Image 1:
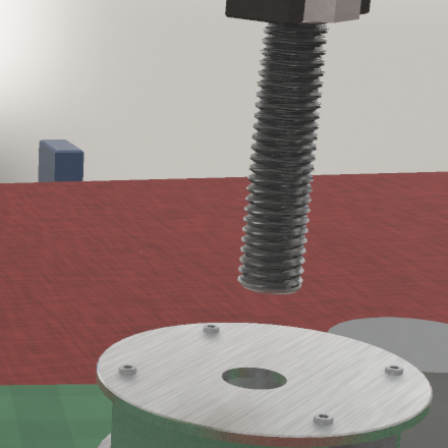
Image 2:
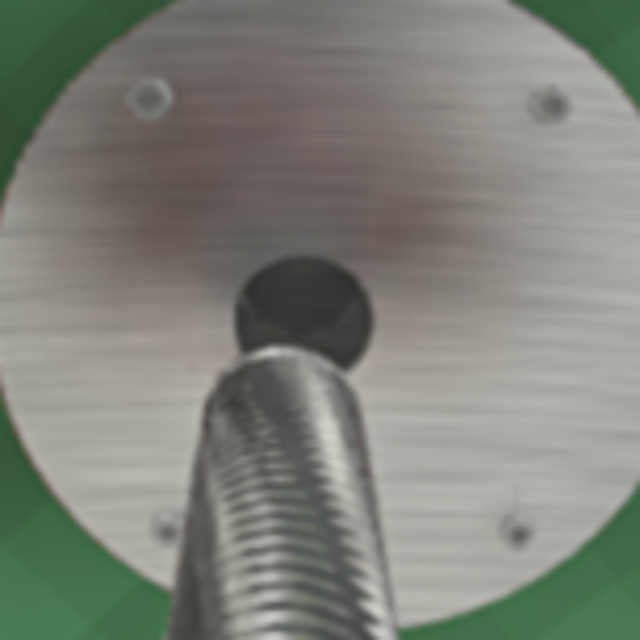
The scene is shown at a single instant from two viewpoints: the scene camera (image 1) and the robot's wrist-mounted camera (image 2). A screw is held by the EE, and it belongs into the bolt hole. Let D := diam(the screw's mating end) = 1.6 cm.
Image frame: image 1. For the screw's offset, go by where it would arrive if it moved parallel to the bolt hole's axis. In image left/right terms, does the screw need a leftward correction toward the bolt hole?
Yes
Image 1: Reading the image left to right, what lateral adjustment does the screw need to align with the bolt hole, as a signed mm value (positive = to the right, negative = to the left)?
-2.3 mm
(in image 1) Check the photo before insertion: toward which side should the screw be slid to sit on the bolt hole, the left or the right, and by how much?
The left, 2.3 mm
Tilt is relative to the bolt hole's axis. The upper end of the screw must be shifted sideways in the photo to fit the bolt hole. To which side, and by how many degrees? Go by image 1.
Left, 2.1°
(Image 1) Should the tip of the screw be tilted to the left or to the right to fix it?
The tip should be tilted to the right.
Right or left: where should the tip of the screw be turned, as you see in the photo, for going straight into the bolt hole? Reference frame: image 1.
right
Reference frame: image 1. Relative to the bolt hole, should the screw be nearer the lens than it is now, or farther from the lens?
Farther
